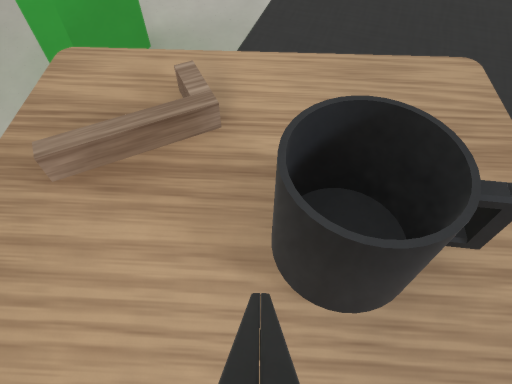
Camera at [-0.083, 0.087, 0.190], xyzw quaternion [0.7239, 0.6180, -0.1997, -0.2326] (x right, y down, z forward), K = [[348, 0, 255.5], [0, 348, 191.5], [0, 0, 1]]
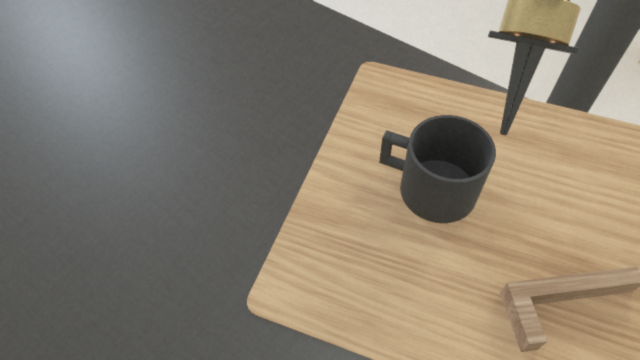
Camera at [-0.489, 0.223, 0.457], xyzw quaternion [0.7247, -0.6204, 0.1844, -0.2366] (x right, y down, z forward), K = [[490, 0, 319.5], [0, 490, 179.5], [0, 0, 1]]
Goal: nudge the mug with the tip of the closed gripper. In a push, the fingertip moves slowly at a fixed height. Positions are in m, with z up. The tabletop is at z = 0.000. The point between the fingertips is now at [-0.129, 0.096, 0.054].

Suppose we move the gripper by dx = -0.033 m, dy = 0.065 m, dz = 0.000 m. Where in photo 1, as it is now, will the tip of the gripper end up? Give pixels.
[385, 207]

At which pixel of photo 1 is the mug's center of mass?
[363, 216]

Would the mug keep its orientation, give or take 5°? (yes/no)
no

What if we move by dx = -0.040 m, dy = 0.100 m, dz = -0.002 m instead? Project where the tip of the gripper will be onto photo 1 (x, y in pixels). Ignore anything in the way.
[447, 187]

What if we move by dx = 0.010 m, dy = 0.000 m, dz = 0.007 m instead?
[266, 317]

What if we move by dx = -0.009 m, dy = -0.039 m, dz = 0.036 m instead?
[137, 249]

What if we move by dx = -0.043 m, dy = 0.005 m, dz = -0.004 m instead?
[255, 211]
